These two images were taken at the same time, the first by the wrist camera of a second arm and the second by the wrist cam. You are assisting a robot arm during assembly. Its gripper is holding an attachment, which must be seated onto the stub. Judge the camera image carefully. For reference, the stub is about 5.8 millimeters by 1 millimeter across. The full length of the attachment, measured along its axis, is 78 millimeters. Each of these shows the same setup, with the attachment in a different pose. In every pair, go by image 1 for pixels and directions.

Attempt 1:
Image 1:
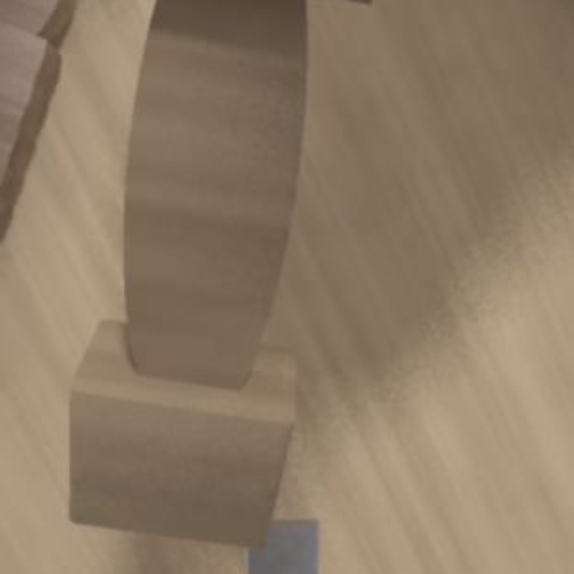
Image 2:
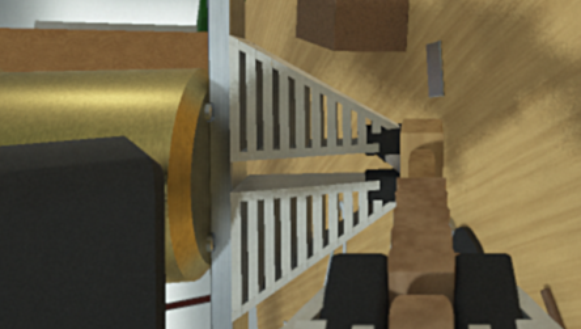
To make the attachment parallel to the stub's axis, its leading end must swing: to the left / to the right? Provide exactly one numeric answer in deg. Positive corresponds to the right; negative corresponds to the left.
8.6
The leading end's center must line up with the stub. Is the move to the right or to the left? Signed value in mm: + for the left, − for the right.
-8.1
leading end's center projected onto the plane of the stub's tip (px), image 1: (178, 523)
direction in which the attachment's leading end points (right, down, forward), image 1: [-0.17, 0.80, 0.57]
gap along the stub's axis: 2.5 mm

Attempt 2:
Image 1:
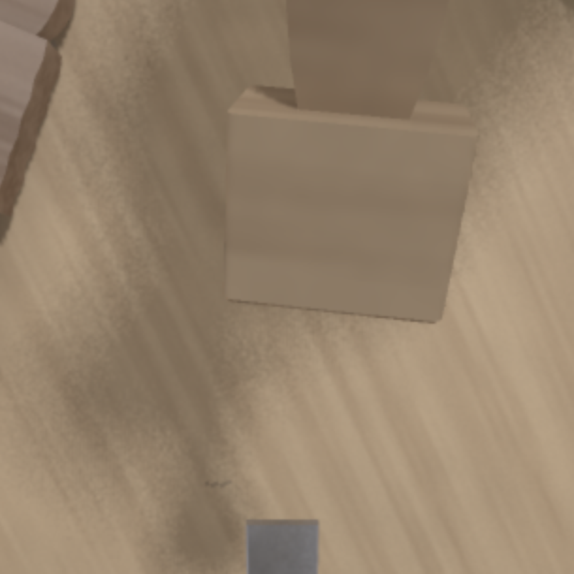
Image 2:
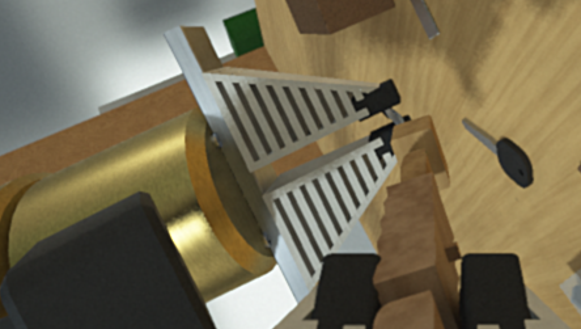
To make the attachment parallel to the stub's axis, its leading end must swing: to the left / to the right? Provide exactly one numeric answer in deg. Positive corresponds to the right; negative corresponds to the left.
4.2
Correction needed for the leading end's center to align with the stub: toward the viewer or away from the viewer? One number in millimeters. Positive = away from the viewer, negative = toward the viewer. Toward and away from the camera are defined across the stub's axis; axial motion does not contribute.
-0.1
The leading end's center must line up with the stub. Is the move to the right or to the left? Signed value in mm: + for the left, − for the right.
3.7
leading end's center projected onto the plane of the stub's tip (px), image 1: (328, 522)
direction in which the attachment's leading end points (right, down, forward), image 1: [-0.07, 0.83, 0.55]
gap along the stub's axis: 18.6 mm

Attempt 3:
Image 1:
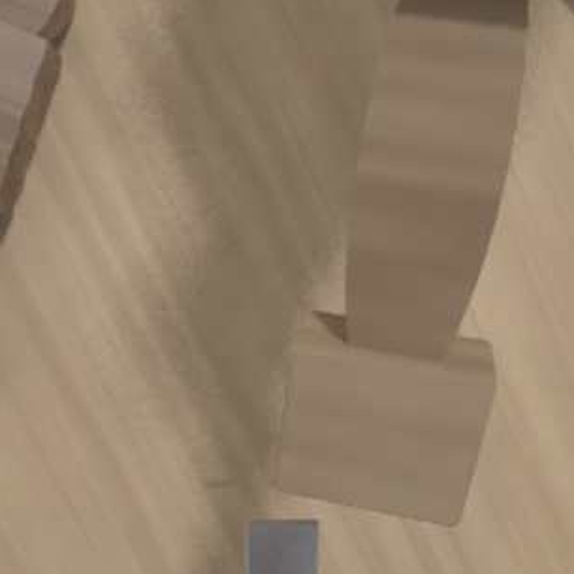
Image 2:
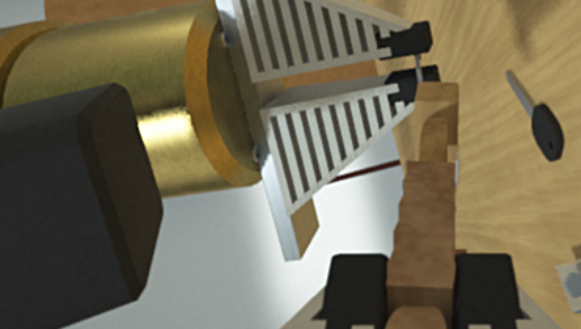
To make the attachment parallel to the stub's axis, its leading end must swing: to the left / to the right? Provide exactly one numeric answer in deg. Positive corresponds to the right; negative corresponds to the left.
7.0
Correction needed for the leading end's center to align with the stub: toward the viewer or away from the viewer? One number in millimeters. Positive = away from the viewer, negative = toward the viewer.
-3.3
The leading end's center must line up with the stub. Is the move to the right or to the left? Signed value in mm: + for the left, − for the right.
6.9
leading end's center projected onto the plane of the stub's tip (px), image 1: (368, 505)
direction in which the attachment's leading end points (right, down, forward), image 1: [-0.11, 0.89, 0.45]
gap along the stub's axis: 2.4 mm

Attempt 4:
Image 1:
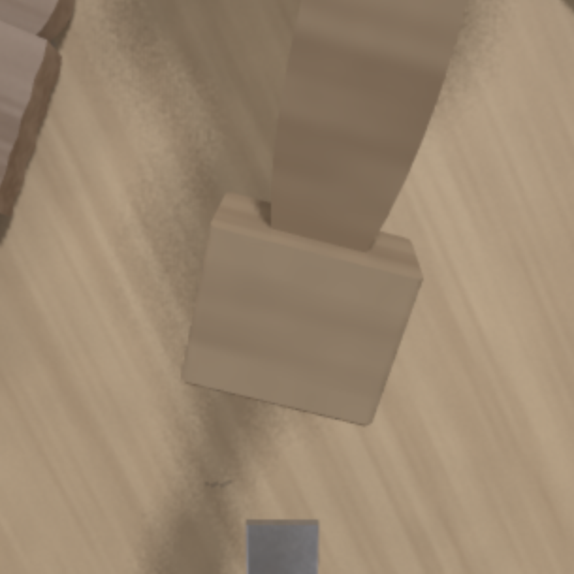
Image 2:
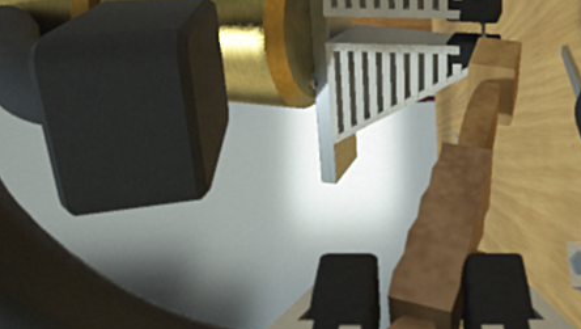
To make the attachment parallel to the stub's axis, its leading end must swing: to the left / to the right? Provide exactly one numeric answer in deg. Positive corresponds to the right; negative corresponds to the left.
13.7
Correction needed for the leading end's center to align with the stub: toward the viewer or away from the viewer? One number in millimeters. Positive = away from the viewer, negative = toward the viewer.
-3.3
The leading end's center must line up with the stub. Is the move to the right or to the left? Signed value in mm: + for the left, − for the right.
-0.2
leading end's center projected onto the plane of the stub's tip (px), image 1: (279, 503)
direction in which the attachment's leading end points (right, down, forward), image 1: [-0.24, 0.84, 0.49]
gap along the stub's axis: 10.9 mm

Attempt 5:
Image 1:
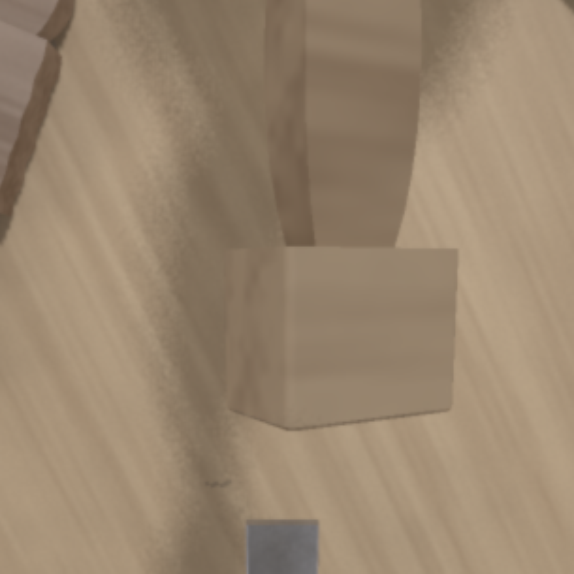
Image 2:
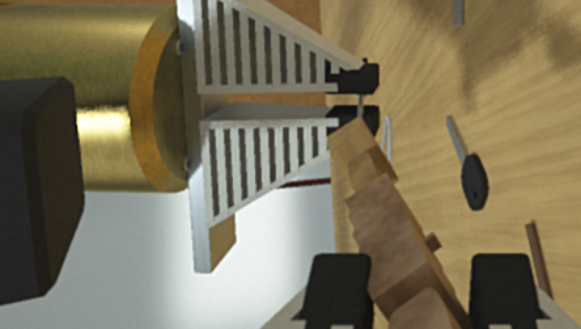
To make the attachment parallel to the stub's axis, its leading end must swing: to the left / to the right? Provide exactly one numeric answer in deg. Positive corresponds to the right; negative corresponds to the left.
-0.5
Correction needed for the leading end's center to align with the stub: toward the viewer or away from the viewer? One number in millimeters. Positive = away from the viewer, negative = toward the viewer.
-0.2
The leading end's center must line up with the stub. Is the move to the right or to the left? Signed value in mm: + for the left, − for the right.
4.2
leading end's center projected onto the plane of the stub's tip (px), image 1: (335, 522)
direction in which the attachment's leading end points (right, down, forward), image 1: [0.00, 0.98, 0.19]
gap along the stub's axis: 9.3 mm
